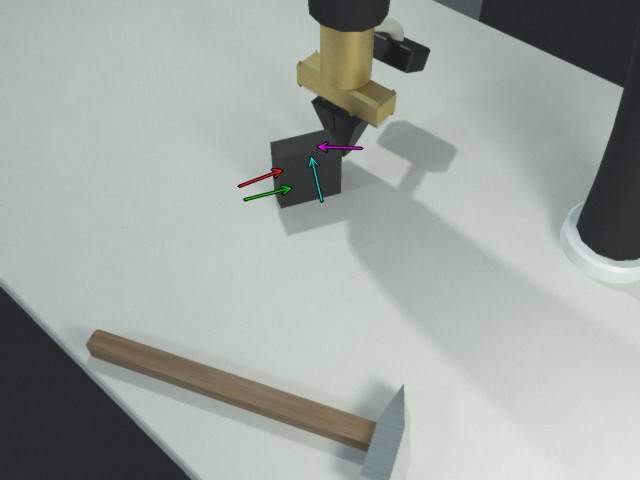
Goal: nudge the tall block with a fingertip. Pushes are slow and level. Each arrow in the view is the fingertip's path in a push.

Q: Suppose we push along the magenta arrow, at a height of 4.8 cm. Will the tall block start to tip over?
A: No.
